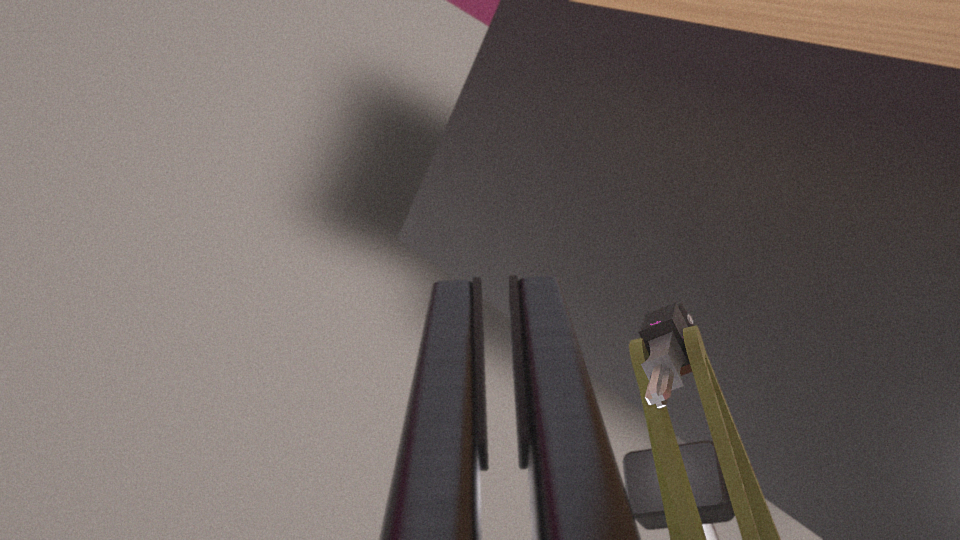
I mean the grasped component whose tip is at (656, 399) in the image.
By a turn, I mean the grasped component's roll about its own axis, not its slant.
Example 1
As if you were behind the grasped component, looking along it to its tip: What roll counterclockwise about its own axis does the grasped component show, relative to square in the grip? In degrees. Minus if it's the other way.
-9.3

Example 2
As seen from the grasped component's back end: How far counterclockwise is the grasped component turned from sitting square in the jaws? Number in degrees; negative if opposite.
-9.3

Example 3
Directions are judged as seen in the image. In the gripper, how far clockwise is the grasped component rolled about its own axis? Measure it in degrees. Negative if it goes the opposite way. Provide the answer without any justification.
-9.3

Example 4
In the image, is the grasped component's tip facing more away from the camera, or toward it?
Toward
